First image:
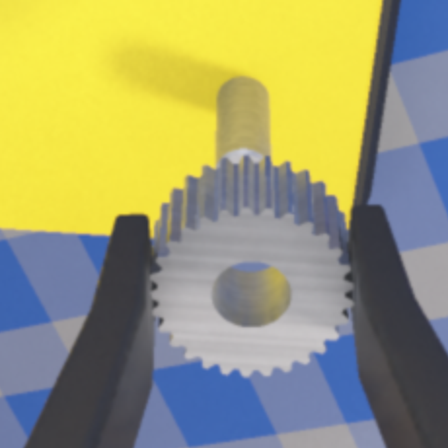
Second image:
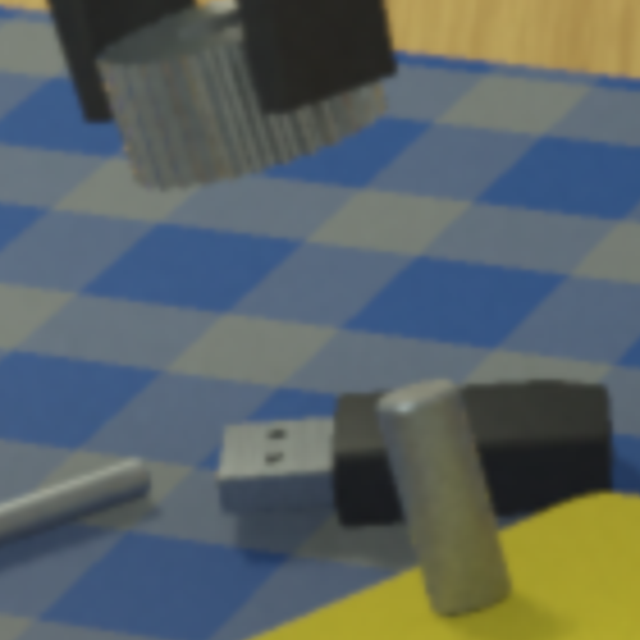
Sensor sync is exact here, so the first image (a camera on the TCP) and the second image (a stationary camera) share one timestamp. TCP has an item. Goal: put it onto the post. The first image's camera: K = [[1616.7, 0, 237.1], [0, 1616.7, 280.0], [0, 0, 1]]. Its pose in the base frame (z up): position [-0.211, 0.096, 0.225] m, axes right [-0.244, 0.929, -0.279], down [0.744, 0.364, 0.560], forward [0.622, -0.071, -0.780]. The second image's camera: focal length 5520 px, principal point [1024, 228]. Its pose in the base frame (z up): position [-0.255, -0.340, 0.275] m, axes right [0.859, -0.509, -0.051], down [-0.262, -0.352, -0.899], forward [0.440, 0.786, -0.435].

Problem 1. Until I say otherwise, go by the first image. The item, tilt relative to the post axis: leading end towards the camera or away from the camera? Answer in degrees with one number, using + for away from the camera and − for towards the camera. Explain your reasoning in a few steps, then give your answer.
Leading end at [251, 240]
10 mm back along its center line: [251, 287]
If it were straight, that would be at [251, 291]
The difference has a component of 3.6 px towards the camera
At about 7.0 px/mm, that's 3.6 / 7.0 = 0.5 mm
Its rear end leans asin(0.5 / 10) = 3° that way, so its leading end points away from the camera
Final answer: 3

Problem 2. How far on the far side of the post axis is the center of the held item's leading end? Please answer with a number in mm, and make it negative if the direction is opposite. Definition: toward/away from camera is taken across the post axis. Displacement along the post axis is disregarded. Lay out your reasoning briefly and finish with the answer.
The first image: leading end at [251, 240], post at [243, 175]
The second image: leading end at [262, 143], post at [416, 392]
Let g be the gap along the axis, d the offset away from the first image's camera, and s the offset to the right in the first image
s ≈ 0.9 mm
In the first image it looks 7.6 mm out along the axis: 0.55 g + 0.84 d = 7.6
In the second image it looks 24.9 mm out along the axis: 0.97 g + 0.13 d + 0.19 s = 24.9
Solving: g = 26.6 mm, d = -8.4 mm
Final answer: -8.4
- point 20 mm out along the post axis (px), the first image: [243, 263]
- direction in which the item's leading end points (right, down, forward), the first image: [0.00, -0.56, 0.83]
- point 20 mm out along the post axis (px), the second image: [359, 183]
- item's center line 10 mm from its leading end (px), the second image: [228, 37]
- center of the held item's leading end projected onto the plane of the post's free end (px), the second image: [339, 423]
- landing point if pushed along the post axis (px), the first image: [250, 123]

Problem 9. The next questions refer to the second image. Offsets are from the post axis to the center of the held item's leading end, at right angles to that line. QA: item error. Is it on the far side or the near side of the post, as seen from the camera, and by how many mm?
Near side, 3.8 mm
